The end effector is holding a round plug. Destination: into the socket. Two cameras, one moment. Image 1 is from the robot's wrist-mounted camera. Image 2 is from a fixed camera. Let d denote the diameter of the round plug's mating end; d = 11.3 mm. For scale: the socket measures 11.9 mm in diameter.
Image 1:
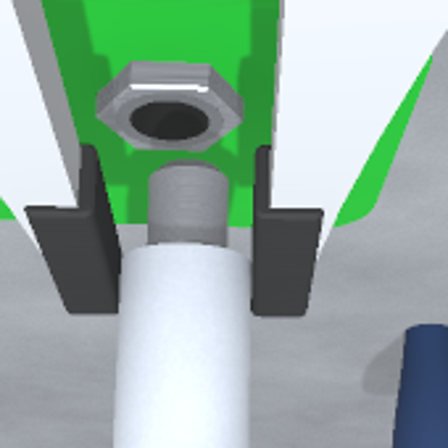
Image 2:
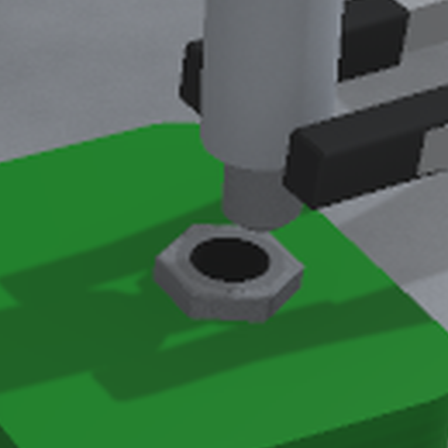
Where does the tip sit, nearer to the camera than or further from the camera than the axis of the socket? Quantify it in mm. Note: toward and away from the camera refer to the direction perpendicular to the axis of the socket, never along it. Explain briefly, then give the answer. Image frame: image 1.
Image 1: tip at [189, 169], socket at [169, 121]
Image 2: tip at [261, 215], socket at [230, 259]
Let g be the gap along the axis, d the offset away from image 1's camera, and s the offset to the right in image 1
s ≈ 3.1 mm
In image 1 it looks 6.7 mm out along the axis: 0.87 g + 0.49 d - 0.01 s = 6.7
In image 2 it looks 3.5 mm across the axis (right is positive): -0.82 d + 0.57 s = 3.5
Solving: g = 8.9 mm, d = -2.1 mm
So: nearer, 2.1 mm
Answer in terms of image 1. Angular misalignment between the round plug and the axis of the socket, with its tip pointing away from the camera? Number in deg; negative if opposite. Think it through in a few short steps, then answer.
If it were straight, the round plug would be seen about 63° from end-on
It's seen about 69° from end-on
Its tail end leans 69 - 63 = 6° further from the camera, so its tip points nearer to the camera
So: -6
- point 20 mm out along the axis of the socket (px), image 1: [165, 246]
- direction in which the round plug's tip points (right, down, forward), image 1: [0.02, -0.97, 0.24]
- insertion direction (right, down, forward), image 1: [0.01, -0.94, 0.34]
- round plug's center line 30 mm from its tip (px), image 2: [271, 32]
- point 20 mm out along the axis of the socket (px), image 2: [247, 140]
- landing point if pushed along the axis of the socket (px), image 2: [253, 267]
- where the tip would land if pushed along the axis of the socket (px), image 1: [191, 114]
